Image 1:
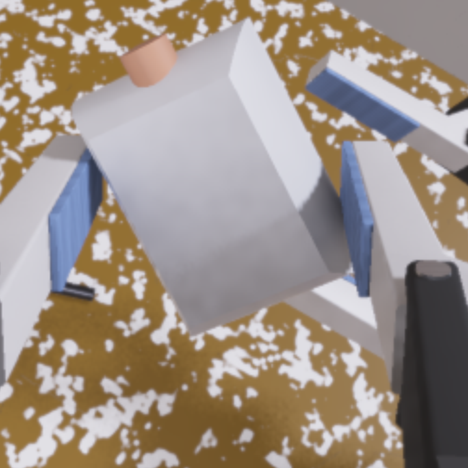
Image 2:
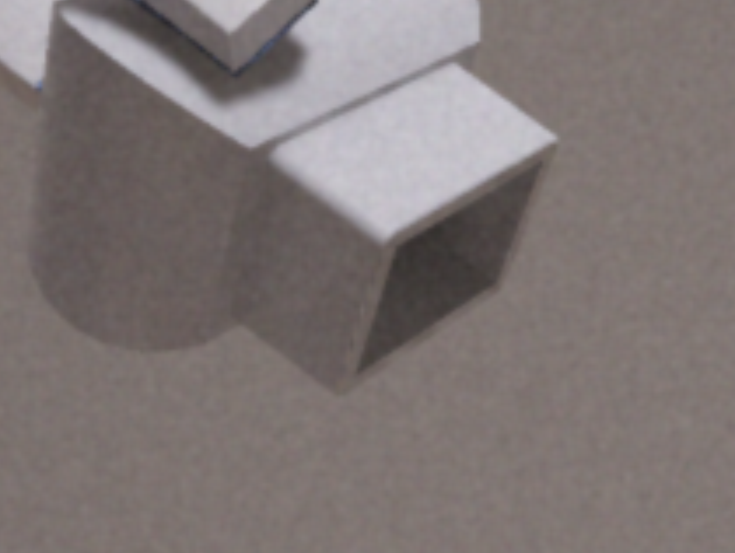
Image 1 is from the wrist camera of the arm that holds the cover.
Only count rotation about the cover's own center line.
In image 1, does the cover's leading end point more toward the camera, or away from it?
away
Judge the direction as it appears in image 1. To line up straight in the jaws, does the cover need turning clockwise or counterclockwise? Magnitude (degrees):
clockwise, 27.8 deg
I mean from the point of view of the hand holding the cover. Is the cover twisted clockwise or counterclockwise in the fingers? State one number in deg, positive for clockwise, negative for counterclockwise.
-27.8
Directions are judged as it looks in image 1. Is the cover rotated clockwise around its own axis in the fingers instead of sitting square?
no
